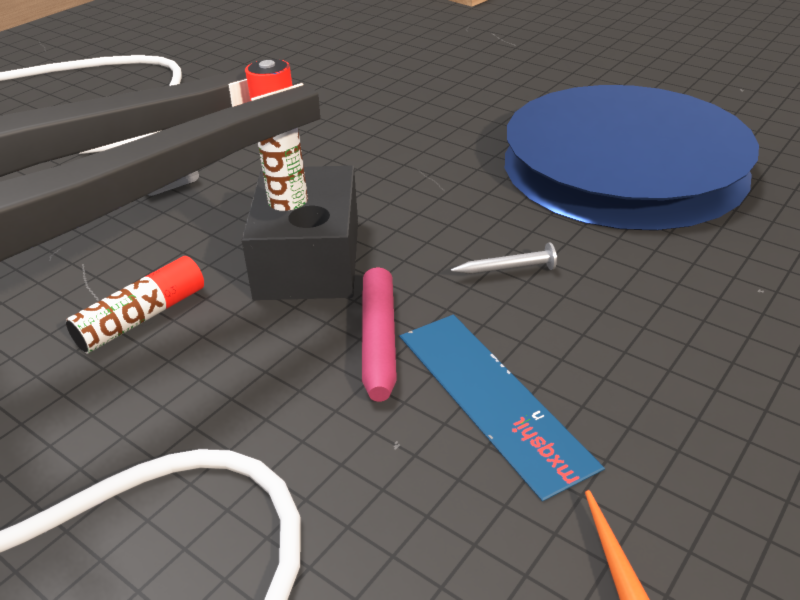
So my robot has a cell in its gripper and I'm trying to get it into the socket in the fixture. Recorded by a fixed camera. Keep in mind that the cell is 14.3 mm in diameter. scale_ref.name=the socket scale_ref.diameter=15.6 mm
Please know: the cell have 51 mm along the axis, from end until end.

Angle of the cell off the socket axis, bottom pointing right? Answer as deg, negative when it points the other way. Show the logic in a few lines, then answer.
Bottom at (288, 201)
50 mm back along its center line: (267, 66)
If it were straight, that would be at (270, 67)
The difference has a component of 2.7 px left
At about 3.12 px/mm, that's 2.7 / 3.12 = 0.9 mm
Its upper end leans asin(0.9 / 50) = 1° that way, so its bottom points right
=> 1
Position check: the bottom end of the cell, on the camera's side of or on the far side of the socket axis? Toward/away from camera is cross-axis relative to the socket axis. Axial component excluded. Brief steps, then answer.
Bottom at (288, 201), socket at (309, 216)
Gap along the axis ≈ 10.5 mm
Pushed straight in, it lands at (291, 225)
Its miss has a component of 7.3 px towards the camera
Scale that way ≈ 1.44 px/mm
Offset = 7.3 / 1.44 = 5.1 mm
=> Camera's side
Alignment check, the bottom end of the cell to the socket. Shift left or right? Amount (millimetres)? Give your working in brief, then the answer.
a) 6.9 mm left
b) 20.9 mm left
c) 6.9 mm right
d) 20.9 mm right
Bottom at (288, 201), socket at (309, 216)
Gap along the axis ≈ 10.5 mm
Pushed straight in, it lands at (291, 225)
Its miss has a component of 18.7 px left
Scale that way ≈ 2.71 px/mm
Offset = 18.7 / 2.71 = 6.9 mm
=> c
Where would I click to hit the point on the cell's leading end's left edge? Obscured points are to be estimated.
(268, 203)
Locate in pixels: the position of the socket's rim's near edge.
(310, 227)
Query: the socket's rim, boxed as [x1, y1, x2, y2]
[288, 205, 329, 227]
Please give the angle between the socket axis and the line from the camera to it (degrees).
58
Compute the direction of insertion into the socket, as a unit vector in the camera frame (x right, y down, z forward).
[0.03, 0.79, 0.62]
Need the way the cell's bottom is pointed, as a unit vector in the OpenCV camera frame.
[0.05, 0.80, 0.59]
